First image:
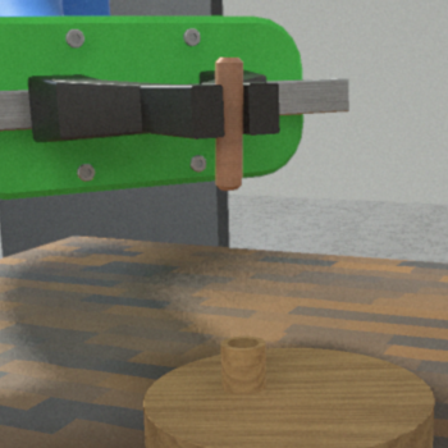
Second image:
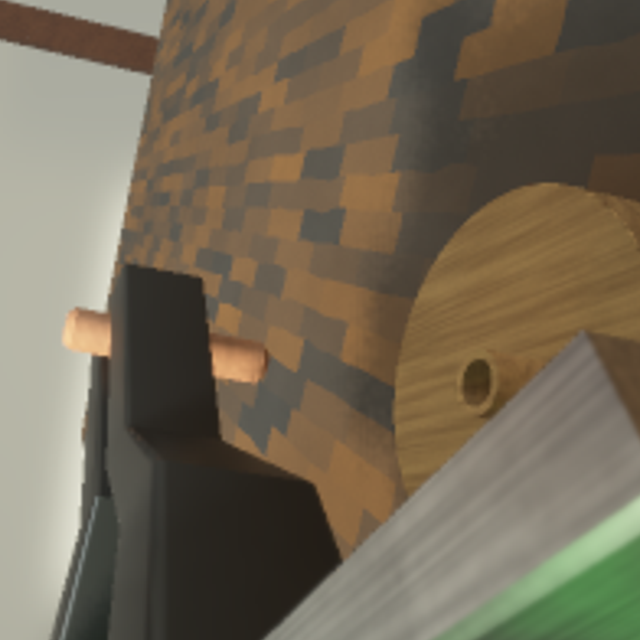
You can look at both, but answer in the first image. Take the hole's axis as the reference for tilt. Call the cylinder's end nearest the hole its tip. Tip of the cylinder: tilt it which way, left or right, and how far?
2° to the right
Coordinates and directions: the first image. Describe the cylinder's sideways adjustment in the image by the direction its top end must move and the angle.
Left, 2°
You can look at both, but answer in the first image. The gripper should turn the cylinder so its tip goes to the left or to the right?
So the tip goes to the right.
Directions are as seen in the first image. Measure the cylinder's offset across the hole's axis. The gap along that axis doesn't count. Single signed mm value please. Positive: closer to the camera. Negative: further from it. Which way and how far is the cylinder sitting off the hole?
-4
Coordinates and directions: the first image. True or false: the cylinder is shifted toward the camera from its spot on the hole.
False
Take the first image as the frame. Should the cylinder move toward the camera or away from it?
toward
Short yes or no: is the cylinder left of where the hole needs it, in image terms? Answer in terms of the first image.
Yes
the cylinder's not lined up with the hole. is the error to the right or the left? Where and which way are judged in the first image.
to the left
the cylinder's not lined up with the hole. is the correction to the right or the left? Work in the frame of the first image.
to the right
